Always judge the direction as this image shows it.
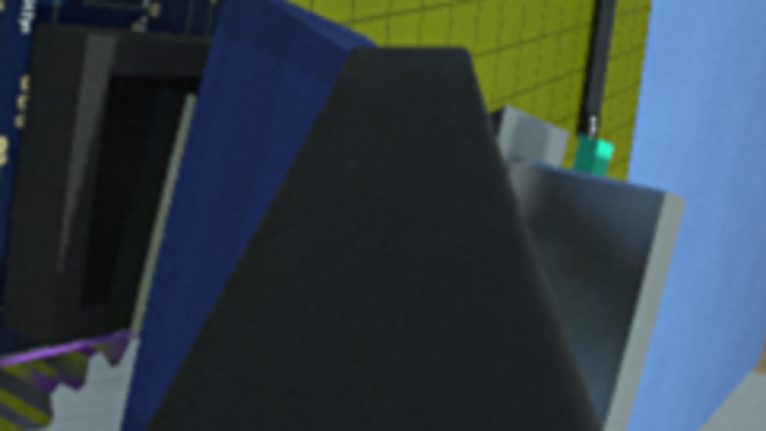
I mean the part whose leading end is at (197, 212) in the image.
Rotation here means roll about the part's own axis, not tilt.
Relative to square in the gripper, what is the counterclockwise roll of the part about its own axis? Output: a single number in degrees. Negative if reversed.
-31.6
